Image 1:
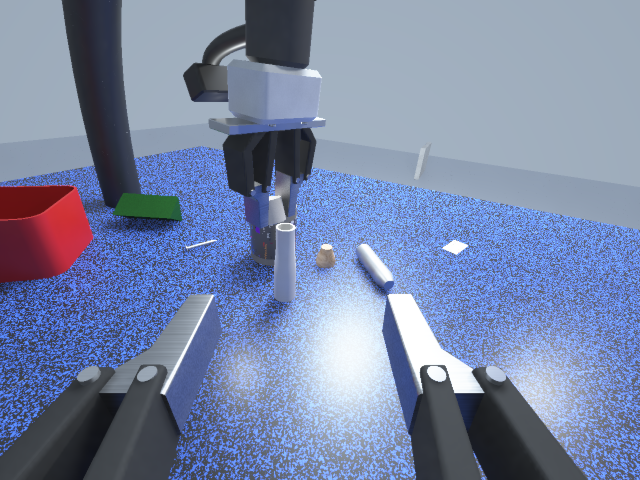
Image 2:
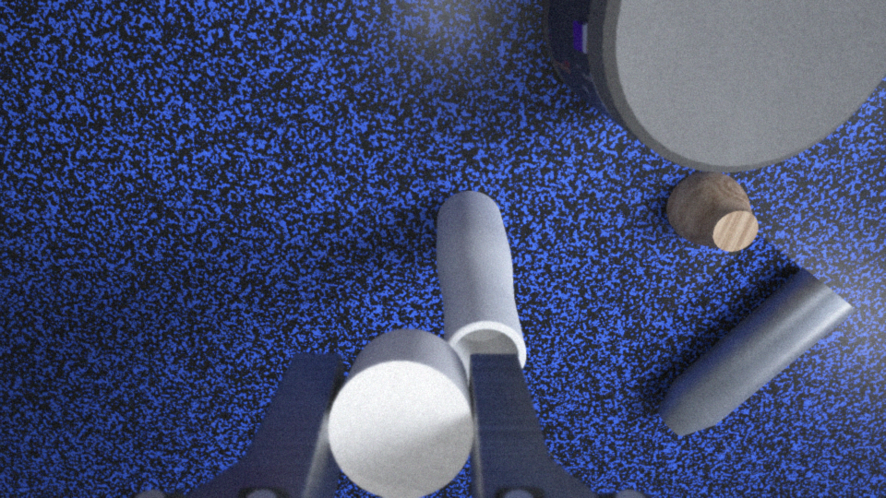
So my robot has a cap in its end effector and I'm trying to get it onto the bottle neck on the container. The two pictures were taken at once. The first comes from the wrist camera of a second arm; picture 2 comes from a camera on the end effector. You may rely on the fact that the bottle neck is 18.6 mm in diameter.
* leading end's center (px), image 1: [272, 221]
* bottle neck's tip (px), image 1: [285, 226]
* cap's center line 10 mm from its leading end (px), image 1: [270, 211]
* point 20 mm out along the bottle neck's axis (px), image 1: [285, 207]
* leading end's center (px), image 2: [408, 386]
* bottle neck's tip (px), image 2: [485, 357]
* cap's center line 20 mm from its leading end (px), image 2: [401, 428]
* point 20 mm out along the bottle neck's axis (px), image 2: [492, 419]
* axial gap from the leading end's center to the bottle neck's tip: 10.6 mm
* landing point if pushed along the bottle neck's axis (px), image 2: [411, 355]
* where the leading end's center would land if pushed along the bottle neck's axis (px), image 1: [272, 232]

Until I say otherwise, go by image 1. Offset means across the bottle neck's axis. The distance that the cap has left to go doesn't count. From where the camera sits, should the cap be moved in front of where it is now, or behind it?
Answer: behind

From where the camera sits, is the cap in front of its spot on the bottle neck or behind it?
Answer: in front

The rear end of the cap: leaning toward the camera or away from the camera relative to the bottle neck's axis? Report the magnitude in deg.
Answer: away, 12°

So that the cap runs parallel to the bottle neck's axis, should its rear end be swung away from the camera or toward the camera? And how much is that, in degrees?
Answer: toward, 12°

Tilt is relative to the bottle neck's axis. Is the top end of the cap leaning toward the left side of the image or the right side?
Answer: Left side

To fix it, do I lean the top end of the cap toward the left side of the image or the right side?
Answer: Right side

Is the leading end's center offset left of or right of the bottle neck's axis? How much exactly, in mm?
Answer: left, 12.0 mm
